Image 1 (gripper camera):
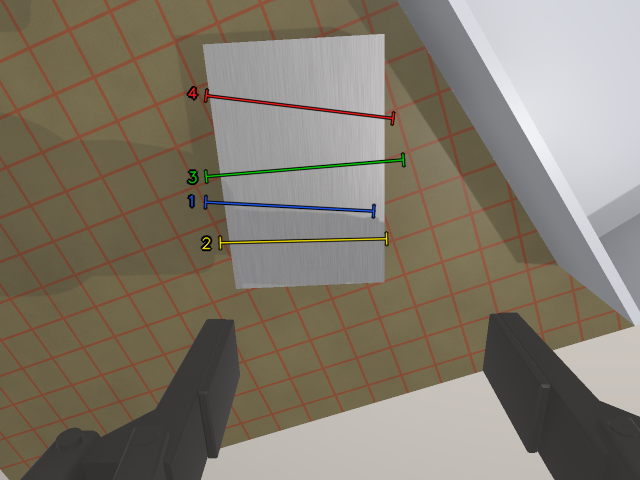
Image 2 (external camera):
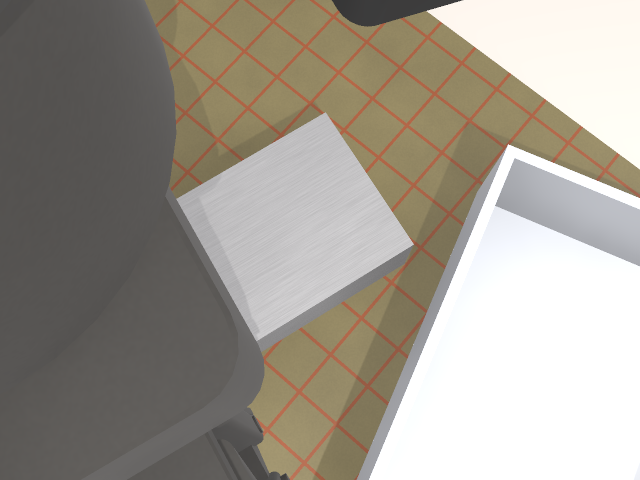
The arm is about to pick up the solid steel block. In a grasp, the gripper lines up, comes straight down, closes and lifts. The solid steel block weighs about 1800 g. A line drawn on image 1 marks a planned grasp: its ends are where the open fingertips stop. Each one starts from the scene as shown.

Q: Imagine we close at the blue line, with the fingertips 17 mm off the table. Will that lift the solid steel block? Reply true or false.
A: false

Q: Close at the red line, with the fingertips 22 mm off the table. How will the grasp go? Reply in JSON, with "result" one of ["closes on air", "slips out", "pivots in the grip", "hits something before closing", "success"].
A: {"result": "pivots in the grip"}
